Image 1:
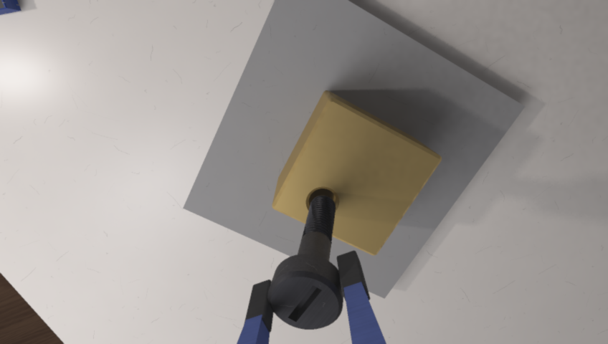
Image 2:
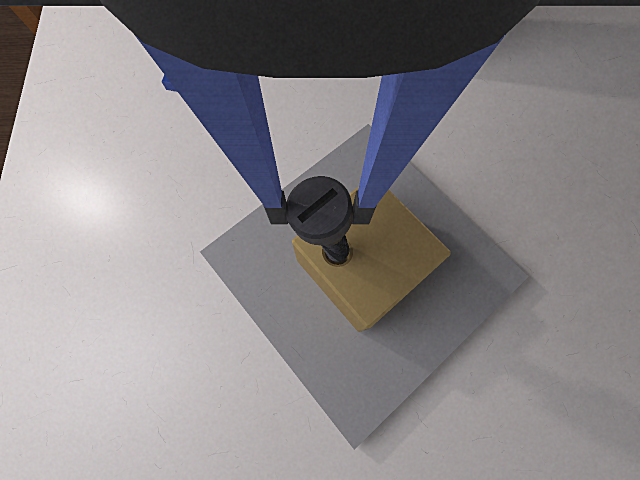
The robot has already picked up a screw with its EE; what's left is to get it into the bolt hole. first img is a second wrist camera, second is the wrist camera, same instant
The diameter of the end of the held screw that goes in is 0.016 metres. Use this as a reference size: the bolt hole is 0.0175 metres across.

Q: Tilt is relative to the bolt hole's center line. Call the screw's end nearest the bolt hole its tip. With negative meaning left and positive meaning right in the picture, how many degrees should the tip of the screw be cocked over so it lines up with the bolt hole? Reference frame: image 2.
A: -9°
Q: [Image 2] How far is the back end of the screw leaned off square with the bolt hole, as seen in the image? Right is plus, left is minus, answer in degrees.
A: -9°
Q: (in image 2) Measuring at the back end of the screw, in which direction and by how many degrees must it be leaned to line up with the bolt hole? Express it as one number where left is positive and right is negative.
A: -9°
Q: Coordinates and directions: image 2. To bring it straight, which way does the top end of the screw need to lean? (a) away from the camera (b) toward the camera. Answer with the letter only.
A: a
